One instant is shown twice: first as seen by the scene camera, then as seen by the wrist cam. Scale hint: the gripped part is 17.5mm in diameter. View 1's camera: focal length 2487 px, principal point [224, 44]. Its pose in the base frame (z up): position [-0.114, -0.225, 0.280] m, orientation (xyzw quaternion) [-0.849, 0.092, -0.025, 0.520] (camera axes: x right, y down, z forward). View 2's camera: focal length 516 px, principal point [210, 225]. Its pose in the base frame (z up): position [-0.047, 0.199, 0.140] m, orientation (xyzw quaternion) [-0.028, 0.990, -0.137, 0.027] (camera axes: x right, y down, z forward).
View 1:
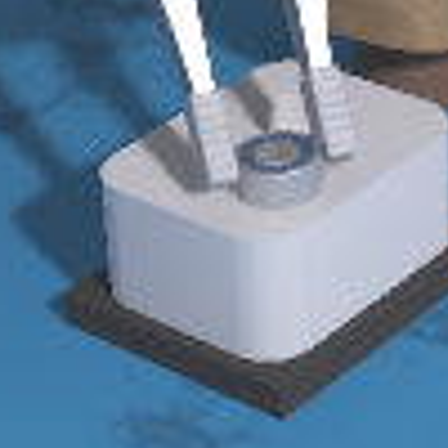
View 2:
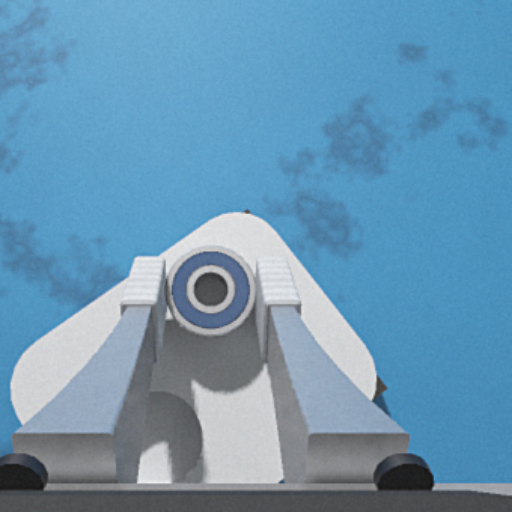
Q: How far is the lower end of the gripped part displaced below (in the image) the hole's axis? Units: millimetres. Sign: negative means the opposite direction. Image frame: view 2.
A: -28
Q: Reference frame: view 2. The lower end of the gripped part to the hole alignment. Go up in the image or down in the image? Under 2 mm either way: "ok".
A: Down
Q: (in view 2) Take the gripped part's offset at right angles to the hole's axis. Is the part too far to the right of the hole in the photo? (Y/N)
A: Y
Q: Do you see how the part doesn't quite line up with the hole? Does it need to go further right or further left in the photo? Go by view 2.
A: It needs to go further left.
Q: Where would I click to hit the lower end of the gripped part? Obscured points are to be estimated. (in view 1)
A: [279, 185]
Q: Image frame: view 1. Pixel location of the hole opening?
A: [293, 114]
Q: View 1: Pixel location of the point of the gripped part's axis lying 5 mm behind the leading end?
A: [277, 163]
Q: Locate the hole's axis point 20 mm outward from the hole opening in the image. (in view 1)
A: [289, 27]
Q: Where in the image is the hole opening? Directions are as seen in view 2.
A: [156, 439]
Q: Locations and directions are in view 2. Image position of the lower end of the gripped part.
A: [210, 294]
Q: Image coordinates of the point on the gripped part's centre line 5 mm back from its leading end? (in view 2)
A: [210, 291]
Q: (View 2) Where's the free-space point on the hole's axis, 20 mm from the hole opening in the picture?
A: [137, 455]
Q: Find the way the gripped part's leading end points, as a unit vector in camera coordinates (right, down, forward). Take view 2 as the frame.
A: [0.00, 0.27, 0.96]
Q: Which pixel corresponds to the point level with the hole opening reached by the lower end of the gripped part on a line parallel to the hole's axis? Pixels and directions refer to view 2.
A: [210, 295]
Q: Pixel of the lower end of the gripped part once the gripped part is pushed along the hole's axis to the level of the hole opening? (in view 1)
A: [280, 188]
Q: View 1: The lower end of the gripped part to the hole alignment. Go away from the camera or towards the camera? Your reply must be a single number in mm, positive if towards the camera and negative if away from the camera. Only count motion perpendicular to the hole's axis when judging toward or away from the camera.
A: -29
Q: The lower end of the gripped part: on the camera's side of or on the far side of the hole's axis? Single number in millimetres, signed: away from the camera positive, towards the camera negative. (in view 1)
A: -29
